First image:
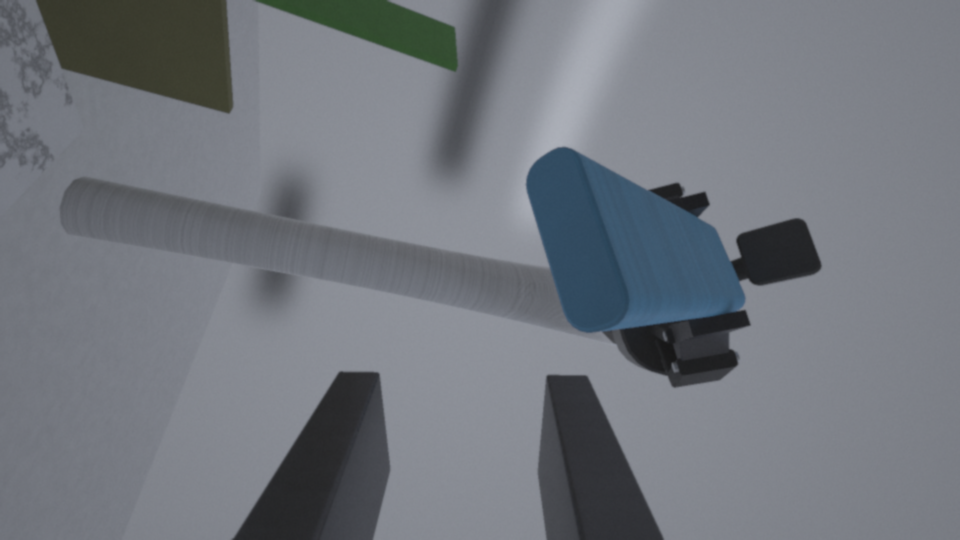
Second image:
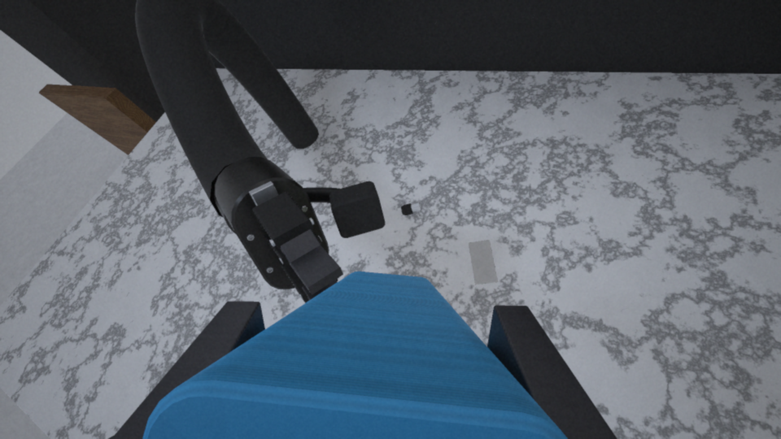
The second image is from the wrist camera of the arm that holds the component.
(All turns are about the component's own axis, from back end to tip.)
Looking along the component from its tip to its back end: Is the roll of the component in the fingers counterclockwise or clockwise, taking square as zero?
counterclockwise

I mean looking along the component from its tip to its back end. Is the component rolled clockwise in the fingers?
no
